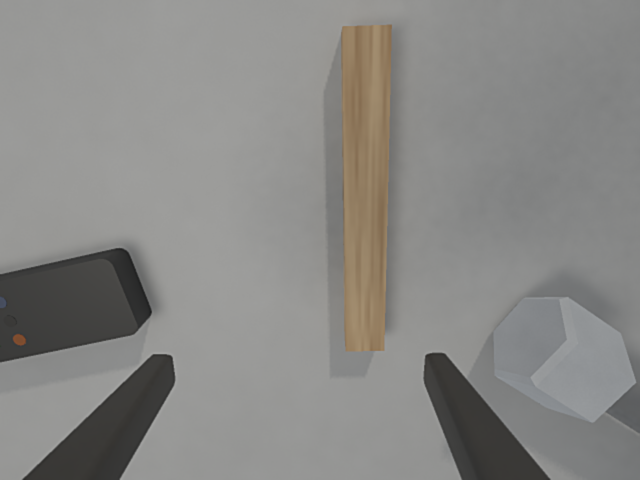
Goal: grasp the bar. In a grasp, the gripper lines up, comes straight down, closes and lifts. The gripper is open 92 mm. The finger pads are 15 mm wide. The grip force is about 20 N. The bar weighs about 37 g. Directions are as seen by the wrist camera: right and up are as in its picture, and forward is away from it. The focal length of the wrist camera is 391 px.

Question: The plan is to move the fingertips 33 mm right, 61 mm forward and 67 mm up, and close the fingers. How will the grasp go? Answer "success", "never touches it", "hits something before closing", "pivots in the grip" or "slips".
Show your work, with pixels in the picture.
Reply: Open fingertips: (280, 202) and (455, 200)
Their height above the table: 10 mm
Way in: clear.
The fingers overlap it by 6 mm from their tips.
Width at the pads: 21 mm
Once gripped, the pads press on it head-on.
Weight: about 37 g
Center of mass: (364, 204), 2 mm horizontally from the middle of where it's gripped
The pads can hold that.
Answer: success

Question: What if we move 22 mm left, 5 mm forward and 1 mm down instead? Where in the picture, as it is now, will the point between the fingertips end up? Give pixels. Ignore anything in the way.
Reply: (242, 365)

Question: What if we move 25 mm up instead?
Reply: (298, 299)

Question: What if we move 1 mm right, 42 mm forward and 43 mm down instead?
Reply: (305, 429)

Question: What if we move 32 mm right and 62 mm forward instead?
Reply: (365, 329)
